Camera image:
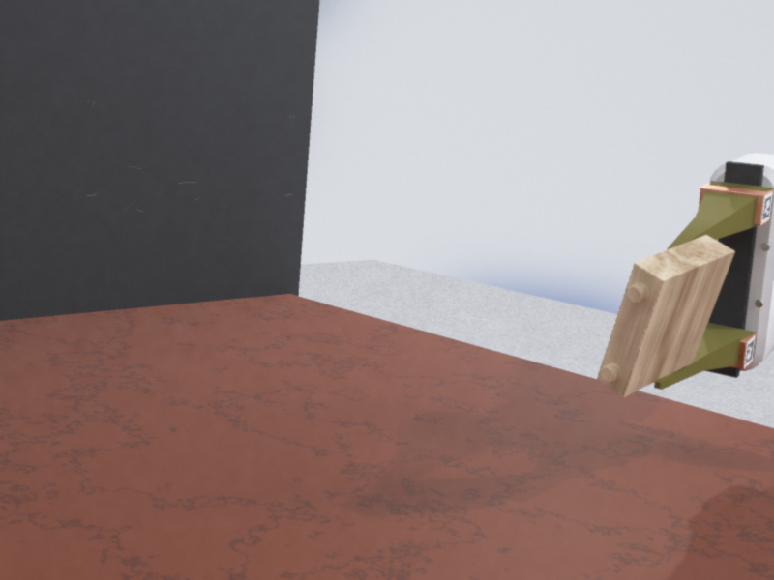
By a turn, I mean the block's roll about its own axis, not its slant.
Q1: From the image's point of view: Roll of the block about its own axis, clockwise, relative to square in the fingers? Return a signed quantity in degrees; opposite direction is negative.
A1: +17

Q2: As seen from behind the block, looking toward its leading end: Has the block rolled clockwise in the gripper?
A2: No

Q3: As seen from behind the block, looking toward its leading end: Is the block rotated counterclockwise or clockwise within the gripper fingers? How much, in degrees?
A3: 17° counterclockwise

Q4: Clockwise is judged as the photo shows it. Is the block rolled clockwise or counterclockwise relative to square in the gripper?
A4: Clockwise
